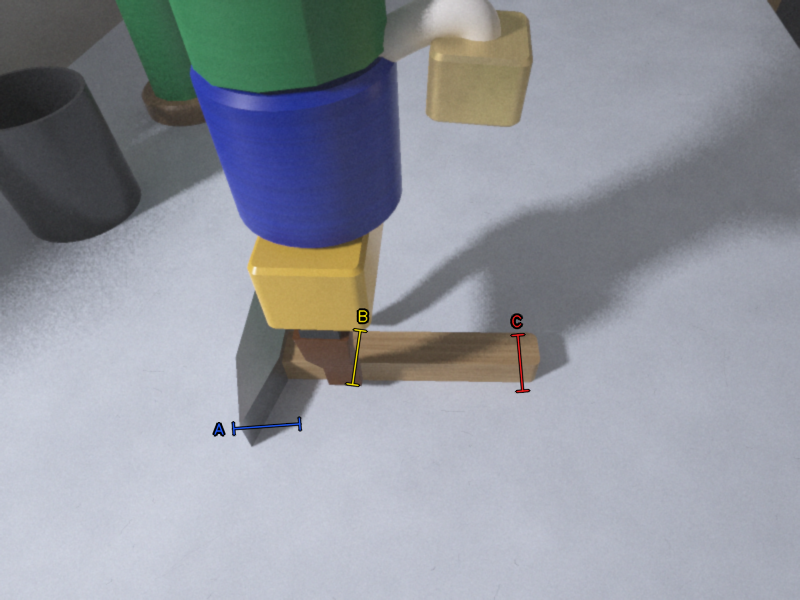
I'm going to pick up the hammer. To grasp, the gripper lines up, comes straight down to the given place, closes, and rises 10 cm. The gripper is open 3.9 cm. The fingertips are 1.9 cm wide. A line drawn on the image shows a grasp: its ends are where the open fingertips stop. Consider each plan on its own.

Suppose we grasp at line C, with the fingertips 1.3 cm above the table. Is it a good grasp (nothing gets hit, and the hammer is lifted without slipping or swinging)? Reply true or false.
false

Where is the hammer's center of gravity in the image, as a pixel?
(280, 347)

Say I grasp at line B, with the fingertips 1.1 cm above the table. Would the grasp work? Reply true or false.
true
